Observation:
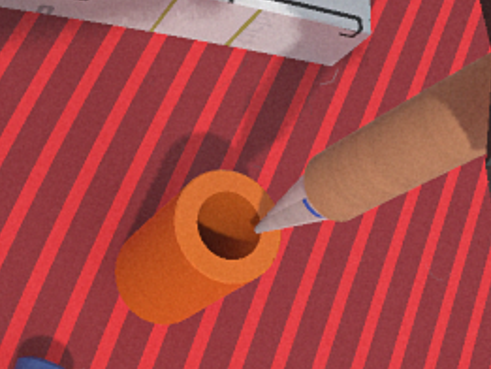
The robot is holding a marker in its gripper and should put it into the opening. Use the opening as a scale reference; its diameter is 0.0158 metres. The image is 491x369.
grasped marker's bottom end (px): (257, 229)
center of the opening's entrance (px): (229, 225)
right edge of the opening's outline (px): (261, 233)
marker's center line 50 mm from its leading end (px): (393, 154)
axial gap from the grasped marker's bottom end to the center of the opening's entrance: 2 mm
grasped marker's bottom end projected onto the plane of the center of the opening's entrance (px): (254, 231)
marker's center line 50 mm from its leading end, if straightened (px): (373, 154)

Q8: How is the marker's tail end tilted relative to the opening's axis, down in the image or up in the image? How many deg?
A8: up, 2 deg

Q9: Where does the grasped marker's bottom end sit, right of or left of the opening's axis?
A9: right

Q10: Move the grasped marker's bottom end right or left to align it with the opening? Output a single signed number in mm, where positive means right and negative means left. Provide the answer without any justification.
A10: -6
